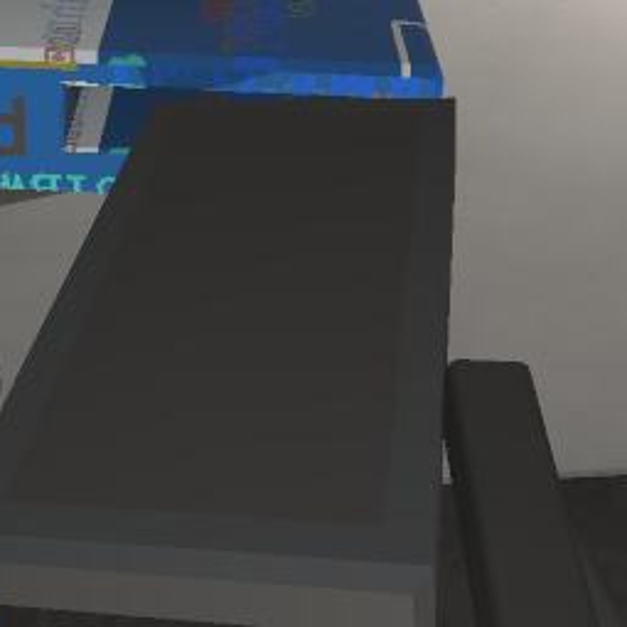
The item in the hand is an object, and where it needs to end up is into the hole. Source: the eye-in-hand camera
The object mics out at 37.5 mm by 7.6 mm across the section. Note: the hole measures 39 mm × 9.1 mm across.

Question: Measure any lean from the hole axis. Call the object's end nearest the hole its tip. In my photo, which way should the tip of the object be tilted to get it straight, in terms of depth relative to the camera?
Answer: Away from the camera
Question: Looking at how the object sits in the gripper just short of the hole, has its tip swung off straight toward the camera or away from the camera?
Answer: Its tip has swung 3° toward the camera.
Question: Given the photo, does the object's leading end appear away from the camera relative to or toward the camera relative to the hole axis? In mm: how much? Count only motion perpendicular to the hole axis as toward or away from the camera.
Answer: Toward, 3.1 mm
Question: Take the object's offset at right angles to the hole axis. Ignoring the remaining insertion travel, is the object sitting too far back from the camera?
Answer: No.
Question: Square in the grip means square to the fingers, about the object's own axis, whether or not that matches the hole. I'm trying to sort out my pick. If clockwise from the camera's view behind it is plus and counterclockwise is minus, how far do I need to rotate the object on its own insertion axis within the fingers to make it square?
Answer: 8°
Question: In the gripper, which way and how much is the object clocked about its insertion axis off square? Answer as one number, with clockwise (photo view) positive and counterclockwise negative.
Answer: -8°
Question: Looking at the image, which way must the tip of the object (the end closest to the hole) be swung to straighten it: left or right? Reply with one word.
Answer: left
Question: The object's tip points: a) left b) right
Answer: b
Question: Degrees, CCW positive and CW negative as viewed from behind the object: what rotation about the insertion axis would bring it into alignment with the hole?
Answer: -8°
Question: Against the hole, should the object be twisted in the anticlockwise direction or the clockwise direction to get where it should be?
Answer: clockwise
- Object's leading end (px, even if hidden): [304, 120]
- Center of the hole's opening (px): [211, 123]
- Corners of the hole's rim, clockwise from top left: [62, 85], [362, 98], [356, 161], [64, 148]
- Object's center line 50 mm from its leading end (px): [237, 376]
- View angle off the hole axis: 26 deg
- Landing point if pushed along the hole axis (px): [303, 102]
